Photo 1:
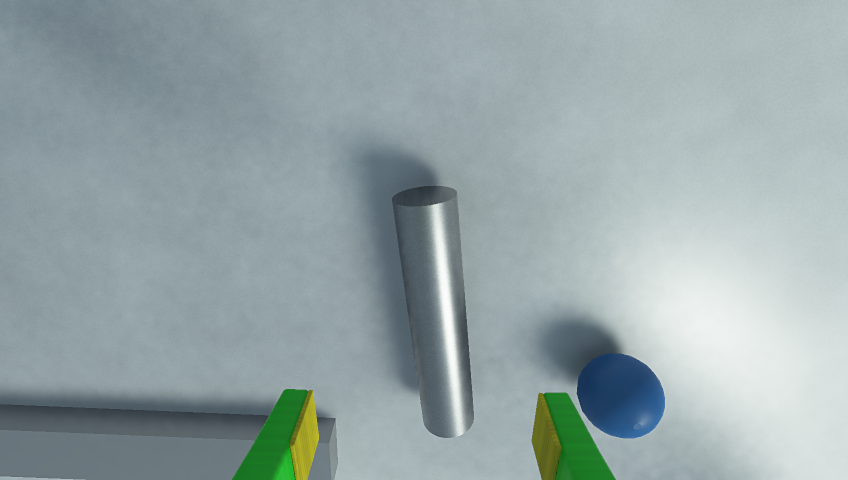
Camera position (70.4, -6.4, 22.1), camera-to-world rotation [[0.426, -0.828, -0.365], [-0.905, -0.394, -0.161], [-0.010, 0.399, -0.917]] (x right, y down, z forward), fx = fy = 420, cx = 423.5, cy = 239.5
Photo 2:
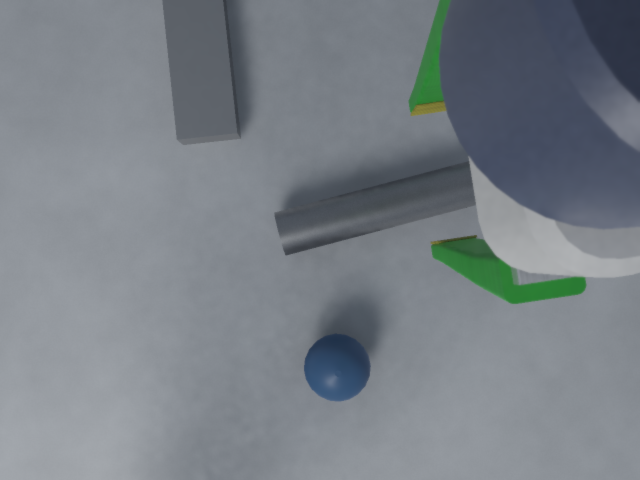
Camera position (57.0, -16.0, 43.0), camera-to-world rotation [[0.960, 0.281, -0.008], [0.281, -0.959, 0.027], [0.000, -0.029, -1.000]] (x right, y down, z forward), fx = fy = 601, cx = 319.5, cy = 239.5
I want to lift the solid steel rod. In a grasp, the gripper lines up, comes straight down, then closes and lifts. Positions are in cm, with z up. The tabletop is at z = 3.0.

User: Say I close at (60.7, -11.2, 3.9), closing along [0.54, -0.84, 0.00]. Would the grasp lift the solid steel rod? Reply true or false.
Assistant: true
